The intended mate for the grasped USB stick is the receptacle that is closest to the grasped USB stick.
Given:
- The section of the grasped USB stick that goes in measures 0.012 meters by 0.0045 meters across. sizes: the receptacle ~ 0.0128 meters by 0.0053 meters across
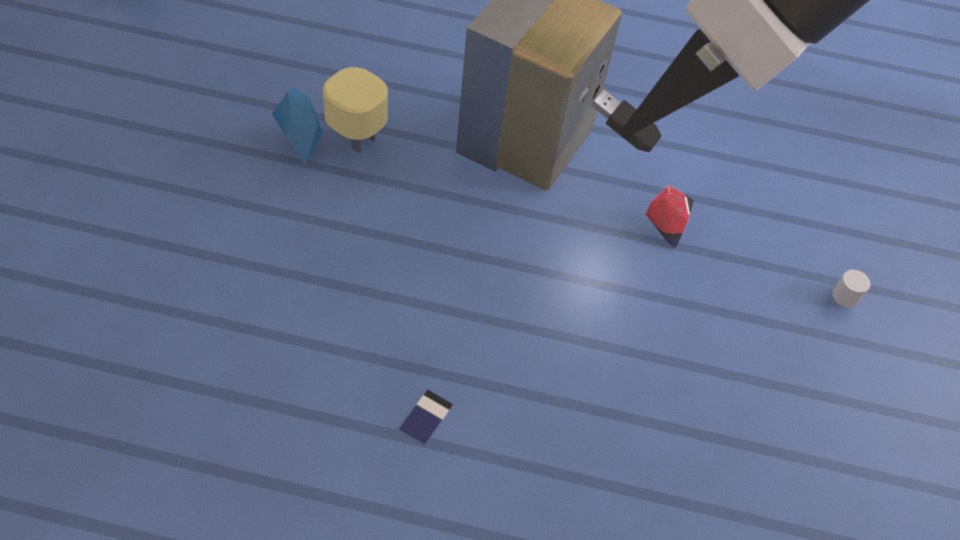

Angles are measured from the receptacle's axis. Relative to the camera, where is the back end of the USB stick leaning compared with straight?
Away from the camera
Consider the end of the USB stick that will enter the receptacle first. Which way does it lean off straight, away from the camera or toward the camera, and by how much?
Toward the camera, 10.4°
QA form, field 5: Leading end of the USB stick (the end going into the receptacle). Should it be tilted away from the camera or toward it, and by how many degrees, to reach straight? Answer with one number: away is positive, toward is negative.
10.4°
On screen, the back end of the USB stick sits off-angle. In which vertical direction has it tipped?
Down
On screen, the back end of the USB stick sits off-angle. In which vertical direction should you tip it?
Up
